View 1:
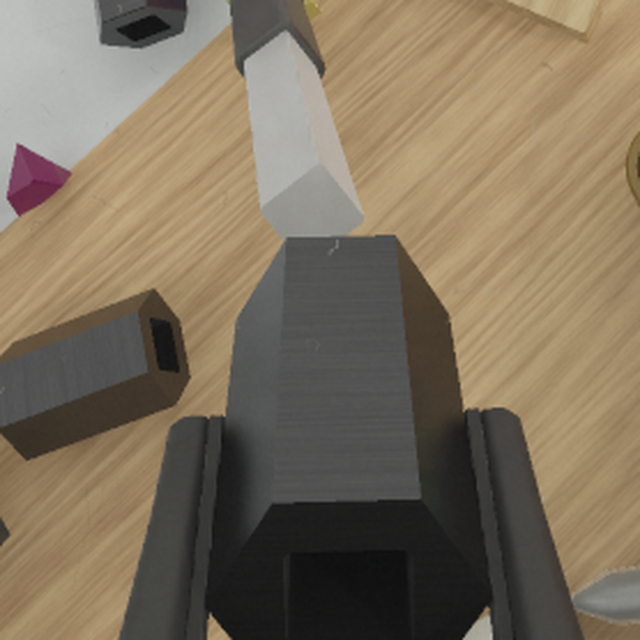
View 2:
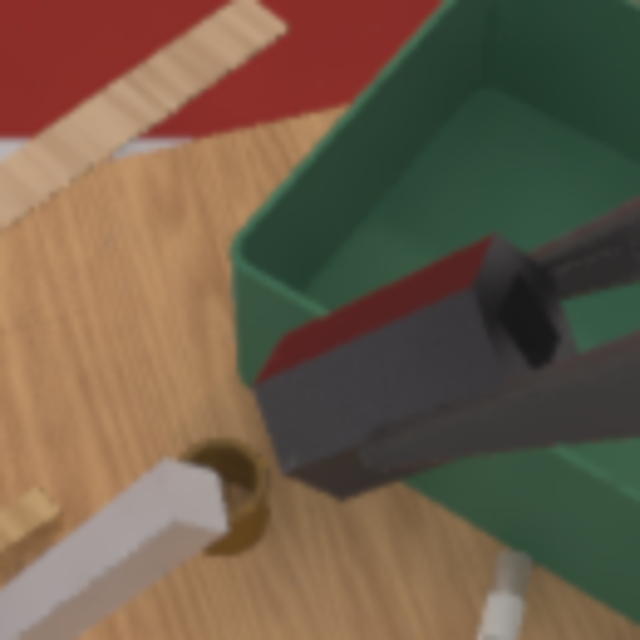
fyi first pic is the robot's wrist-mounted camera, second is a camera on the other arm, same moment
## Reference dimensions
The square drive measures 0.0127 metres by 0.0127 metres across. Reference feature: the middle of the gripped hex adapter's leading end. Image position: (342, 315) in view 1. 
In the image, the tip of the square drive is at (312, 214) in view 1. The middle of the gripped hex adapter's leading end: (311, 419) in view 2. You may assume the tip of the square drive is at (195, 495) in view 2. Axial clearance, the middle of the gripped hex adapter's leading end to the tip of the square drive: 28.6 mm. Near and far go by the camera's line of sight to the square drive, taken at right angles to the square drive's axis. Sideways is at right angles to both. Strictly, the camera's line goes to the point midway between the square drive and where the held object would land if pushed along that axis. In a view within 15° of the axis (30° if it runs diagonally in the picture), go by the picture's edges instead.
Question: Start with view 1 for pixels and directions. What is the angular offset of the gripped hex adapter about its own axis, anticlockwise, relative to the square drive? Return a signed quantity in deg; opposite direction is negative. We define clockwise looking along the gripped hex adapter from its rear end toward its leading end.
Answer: -35
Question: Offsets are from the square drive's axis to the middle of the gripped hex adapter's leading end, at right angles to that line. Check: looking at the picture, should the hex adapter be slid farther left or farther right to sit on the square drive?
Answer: Farther left
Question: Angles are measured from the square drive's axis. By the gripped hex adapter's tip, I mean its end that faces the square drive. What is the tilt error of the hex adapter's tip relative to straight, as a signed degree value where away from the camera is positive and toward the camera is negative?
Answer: -8°
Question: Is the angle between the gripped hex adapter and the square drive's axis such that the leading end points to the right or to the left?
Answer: Right
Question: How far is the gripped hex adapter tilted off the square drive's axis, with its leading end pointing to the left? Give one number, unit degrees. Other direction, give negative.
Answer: -8
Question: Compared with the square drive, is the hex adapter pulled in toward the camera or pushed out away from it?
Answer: Pushed out
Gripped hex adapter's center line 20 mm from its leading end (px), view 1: (345, 426)
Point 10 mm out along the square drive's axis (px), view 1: (318, 242)
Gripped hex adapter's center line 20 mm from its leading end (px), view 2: (405, 379)
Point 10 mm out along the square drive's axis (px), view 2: (230, 469)
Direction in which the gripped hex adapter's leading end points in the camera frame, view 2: [-0.74, 0.23, 0.64]
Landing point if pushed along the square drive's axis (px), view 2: (205, 497)
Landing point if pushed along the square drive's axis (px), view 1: (321, 224)
